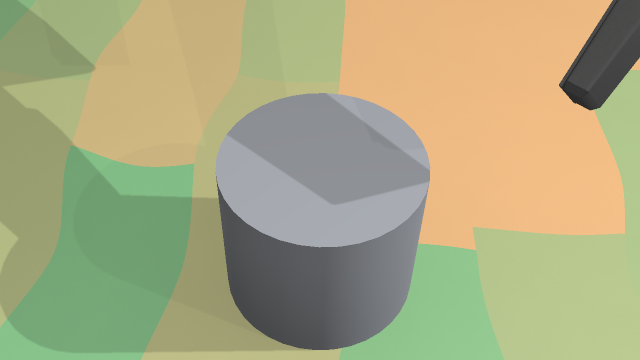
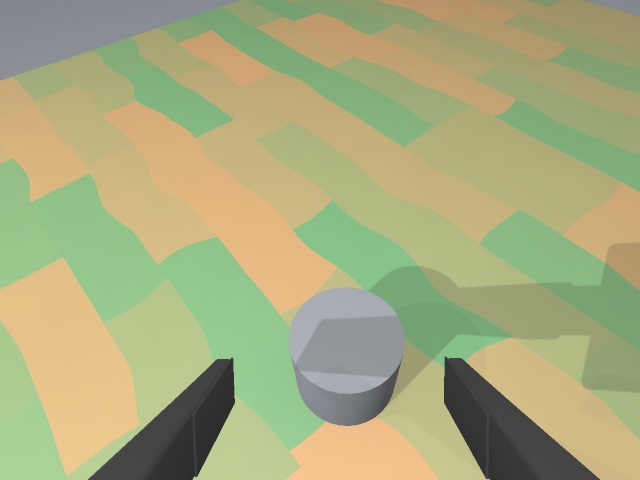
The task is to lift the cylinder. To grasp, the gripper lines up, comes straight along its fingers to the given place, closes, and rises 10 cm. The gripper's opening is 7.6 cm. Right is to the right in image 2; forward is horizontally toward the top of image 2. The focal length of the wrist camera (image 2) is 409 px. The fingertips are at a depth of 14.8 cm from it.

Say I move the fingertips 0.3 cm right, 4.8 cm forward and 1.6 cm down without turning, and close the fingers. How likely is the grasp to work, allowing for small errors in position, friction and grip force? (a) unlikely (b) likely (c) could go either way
a
